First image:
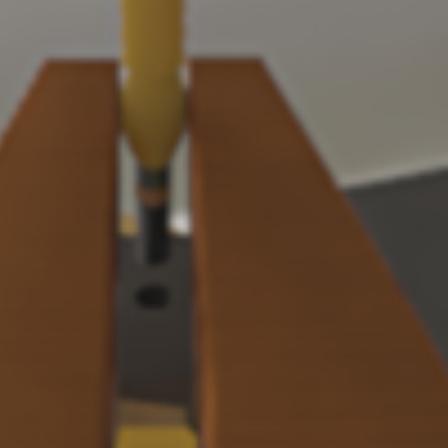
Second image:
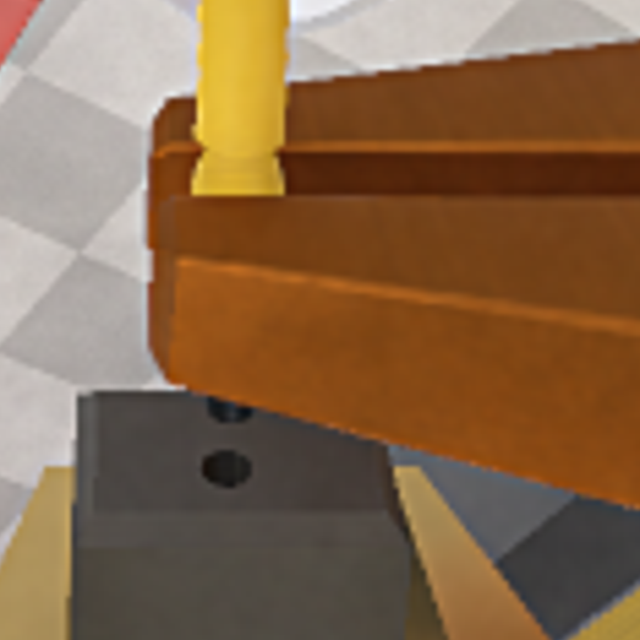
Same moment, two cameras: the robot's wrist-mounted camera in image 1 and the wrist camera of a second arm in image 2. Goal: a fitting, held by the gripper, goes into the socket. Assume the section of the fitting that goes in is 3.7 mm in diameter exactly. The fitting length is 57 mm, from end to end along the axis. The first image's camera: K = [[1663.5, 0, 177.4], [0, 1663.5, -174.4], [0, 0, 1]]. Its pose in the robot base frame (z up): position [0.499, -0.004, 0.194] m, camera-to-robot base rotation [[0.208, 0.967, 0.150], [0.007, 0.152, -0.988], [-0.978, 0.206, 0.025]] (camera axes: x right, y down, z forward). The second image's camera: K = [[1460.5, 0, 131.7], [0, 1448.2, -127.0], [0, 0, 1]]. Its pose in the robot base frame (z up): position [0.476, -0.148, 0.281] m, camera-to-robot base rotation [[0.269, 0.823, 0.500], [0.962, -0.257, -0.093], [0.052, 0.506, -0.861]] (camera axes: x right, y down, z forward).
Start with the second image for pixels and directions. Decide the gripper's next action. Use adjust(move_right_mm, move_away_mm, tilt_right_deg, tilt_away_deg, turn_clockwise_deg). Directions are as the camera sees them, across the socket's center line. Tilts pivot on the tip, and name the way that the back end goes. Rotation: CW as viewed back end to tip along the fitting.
adjust(-0.1, 0.0, 0, 0, 0)
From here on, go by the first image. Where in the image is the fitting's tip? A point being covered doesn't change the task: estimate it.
[154, 254]
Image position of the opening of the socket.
[154, 297]
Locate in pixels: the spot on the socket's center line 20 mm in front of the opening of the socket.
[153, 133]
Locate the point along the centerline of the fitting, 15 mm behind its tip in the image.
[153, 129]
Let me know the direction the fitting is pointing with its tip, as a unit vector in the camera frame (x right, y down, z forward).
[0.00, 0.91, 0.42]
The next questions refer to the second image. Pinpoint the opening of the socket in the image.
[226, 468]
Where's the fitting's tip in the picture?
[230, 408]
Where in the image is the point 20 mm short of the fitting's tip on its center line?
[238, 170]
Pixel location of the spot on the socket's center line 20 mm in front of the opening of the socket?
[235, 239]
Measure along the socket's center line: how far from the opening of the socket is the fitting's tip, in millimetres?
5.5 mm
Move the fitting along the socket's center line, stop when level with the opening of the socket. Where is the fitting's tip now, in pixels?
[228, 468]
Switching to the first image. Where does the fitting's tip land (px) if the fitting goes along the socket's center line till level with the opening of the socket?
[154, 297]
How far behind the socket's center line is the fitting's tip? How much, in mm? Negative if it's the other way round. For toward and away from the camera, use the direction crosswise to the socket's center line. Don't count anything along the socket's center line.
-0.1
